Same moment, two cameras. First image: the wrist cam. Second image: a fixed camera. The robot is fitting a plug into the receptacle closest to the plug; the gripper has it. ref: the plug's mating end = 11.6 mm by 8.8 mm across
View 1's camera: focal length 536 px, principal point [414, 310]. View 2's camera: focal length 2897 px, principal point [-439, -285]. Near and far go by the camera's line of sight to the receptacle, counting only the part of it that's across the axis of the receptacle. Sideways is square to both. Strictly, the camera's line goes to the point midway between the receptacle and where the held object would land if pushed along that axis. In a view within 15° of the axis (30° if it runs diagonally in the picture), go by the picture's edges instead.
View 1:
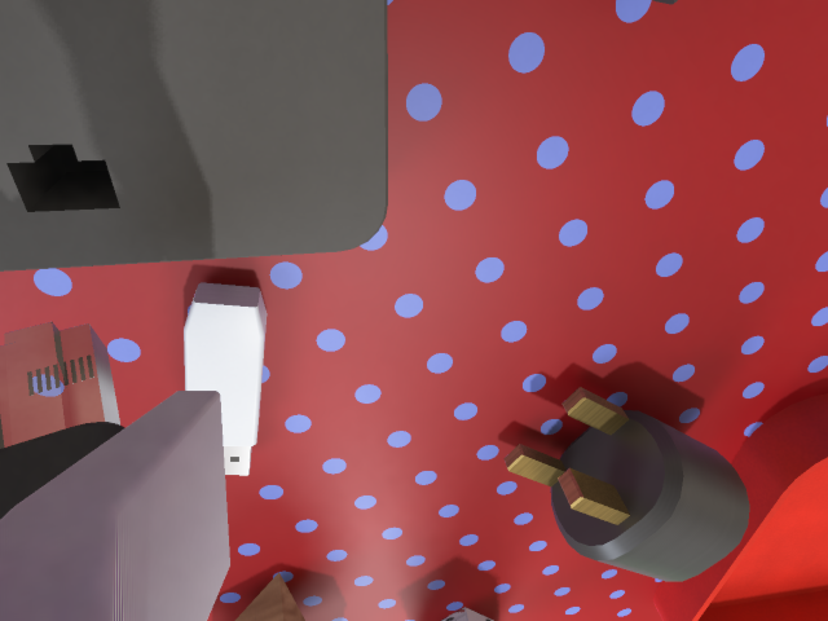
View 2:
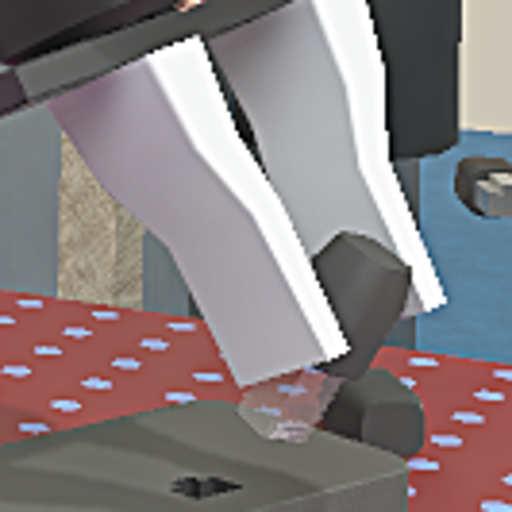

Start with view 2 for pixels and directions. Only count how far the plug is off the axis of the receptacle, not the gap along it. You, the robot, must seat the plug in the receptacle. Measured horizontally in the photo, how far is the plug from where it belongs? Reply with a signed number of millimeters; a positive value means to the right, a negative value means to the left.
+10 mm
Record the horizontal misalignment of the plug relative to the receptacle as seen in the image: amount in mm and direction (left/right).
10 mm right
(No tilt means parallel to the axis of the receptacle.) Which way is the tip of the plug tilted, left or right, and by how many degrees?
Left, 28 degrees
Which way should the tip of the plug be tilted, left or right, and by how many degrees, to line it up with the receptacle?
Right, 28 degrees
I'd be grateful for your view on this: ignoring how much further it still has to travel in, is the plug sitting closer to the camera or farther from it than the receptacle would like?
closer
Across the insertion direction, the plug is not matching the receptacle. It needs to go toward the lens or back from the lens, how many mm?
Back from the lens, 12 mm.
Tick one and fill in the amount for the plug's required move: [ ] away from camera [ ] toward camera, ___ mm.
Away from camera, 12 mm
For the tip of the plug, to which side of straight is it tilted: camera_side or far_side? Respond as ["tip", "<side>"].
["tip", "far_side"]
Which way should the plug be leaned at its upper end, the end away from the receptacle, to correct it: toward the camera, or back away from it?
Back away from it
